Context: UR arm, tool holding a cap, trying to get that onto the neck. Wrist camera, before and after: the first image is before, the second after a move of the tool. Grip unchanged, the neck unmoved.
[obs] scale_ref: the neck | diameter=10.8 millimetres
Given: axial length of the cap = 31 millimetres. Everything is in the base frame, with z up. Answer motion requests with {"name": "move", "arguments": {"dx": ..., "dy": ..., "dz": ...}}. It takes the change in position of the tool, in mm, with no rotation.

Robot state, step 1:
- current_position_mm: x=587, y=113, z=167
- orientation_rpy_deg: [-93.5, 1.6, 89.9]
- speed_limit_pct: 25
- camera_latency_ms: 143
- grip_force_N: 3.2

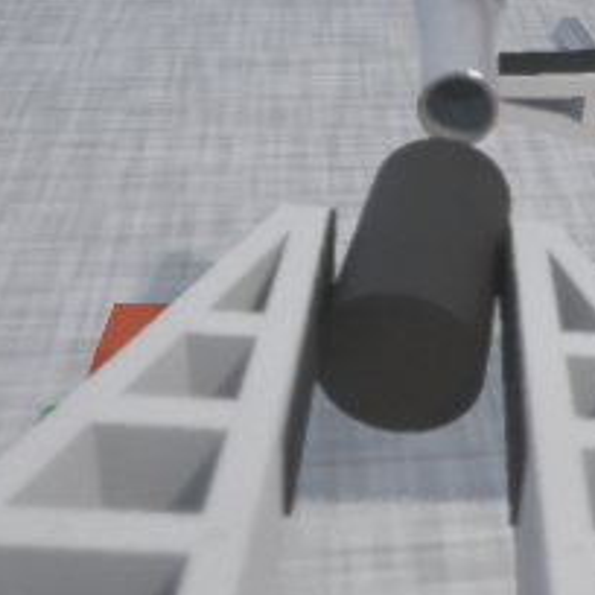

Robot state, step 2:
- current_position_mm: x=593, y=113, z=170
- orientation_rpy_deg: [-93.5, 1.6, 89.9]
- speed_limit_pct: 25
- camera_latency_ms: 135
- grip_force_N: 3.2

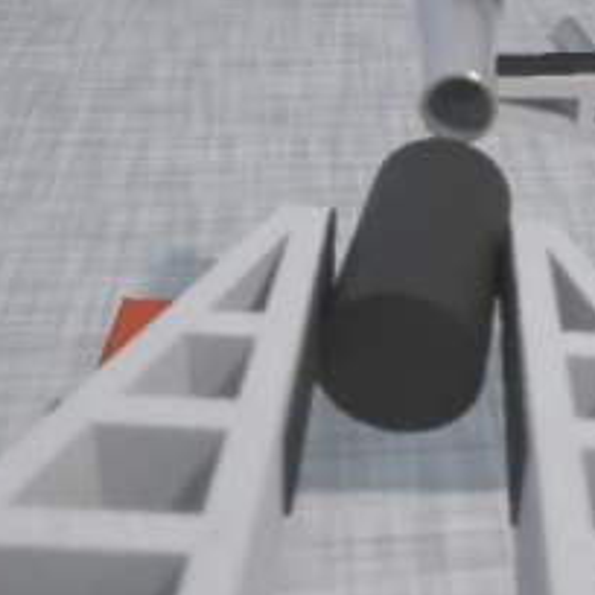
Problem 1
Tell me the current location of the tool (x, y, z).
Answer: x=593, y=113, z=170
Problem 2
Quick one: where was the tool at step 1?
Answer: x=587, y=113, z=167
